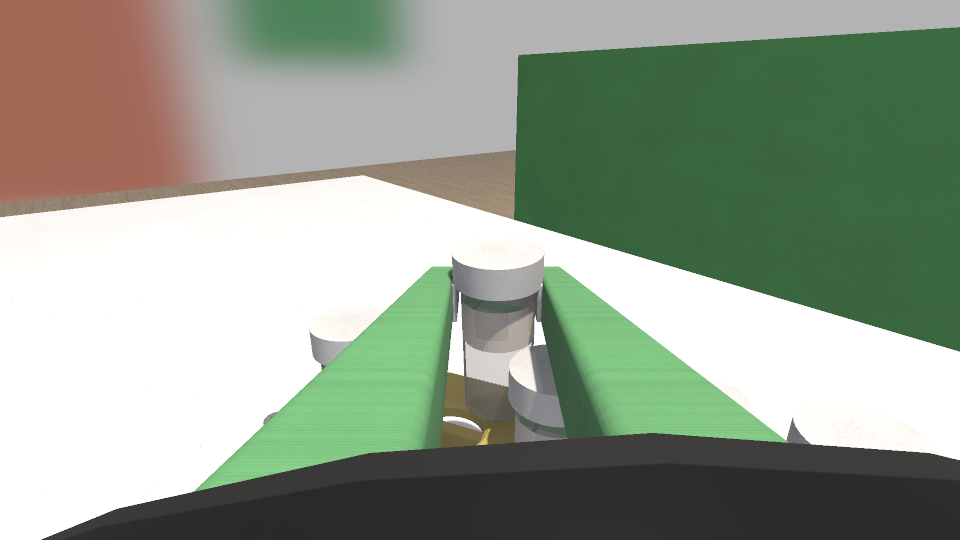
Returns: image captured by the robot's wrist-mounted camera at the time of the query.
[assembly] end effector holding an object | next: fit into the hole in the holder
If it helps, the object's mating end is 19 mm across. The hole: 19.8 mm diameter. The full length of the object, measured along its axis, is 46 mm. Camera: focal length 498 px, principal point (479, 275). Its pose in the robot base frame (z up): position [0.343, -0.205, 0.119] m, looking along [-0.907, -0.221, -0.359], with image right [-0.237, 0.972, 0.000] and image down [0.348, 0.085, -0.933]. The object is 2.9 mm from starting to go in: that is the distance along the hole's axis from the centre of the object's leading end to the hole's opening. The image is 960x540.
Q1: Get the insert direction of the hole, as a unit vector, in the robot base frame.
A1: [0.00, 0.00, -1.00]
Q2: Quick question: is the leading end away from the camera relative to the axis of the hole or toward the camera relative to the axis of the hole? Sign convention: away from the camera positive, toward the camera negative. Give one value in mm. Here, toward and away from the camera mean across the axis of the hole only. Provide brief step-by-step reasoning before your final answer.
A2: Leading end at (498, 401), hole at (448, 426)
Gap along the axis ≈ 2.9 mm
Pushed straight in, it lands at (498, 409)
Its miss has a component of 16.0 px away from the camera
Scale that way ≈ 2.22 px/mm
Offset = 16.0 / 2.22 = 7.2 mm
Answer: 7.2
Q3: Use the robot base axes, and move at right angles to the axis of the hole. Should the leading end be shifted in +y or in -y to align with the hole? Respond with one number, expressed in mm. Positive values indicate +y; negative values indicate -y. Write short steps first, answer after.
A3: Move right ≈ -14.2 mm, along [-0.25, 0.97, 0.00]
Move away from the camera ≈ -7.2 mm, along [-0.97, -0.25, 0.00]
y: -14.2 × 0.97 + -7.2 × -0.25 = -12.0 mm
Answer: -12.0
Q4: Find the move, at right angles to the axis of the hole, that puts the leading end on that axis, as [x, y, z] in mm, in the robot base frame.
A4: [10.5, -11.9, 0.0]
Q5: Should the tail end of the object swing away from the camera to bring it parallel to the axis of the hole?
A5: yes
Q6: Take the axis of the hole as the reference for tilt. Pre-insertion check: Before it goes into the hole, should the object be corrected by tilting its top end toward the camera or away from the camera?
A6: Its top end should be tilted 3° away from the camera.
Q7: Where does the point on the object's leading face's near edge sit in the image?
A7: (500, 421)
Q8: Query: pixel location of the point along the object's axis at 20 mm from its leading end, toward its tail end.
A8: (498, 341)
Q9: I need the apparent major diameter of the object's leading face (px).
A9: 60 px
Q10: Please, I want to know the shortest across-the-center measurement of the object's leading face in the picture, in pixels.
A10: 38 px
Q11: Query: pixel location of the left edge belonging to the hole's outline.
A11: (411, 426)
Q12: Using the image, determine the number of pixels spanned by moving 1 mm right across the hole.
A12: 3.6
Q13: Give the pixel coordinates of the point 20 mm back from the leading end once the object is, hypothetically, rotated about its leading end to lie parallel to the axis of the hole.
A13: (499, 339)
